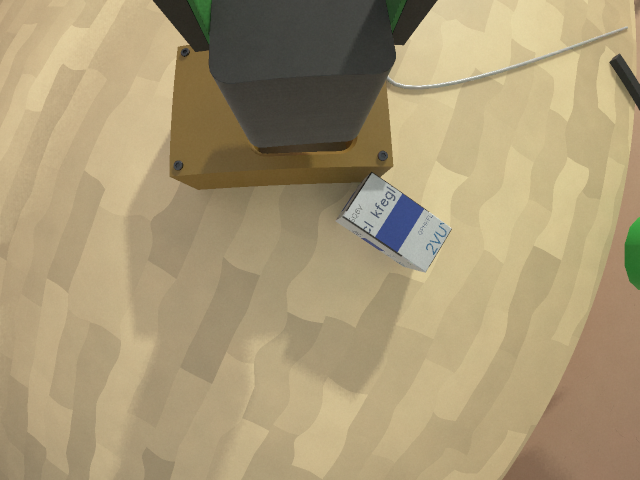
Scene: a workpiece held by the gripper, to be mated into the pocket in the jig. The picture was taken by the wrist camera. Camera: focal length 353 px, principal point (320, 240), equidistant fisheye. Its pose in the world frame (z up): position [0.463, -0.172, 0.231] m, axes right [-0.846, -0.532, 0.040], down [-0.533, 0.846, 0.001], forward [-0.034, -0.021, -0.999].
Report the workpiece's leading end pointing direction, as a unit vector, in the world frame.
[0.00, 0.00, -1.00]

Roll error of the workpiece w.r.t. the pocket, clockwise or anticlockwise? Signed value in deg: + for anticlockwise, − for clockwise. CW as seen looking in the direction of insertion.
2

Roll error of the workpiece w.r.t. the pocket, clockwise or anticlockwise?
Anticlockwise

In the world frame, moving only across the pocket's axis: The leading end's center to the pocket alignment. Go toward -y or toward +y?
-y

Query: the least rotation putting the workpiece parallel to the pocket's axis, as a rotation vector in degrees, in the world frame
[0, 0, 0]

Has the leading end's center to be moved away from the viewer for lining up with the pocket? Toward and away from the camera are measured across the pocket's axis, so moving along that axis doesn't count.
Yes

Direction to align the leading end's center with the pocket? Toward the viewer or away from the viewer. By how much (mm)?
Away, 3.4 mm

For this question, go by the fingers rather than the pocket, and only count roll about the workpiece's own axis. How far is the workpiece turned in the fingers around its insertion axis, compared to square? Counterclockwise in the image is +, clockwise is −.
2°

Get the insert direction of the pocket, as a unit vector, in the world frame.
[0.00, 0.00, -1.00]

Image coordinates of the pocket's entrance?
(301, 103)

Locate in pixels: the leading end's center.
(300, 92)

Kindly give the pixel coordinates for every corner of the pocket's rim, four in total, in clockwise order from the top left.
(252, 63), (348, 59), (354, 150), (251, 153)

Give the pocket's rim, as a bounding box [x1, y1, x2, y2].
[251, 59, 354, 153]

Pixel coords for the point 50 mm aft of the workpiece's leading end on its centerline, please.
(299, 34)

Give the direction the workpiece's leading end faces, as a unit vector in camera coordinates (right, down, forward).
[-0.04, 0.00, 1.00]

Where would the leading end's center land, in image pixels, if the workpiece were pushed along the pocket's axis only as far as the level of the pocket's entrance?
(301, 109)

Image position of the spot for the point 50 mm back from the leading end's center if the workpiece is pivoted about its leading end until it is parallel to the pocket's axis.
(299, 34)

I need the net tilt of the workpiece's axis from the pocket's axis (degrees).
0 degrees
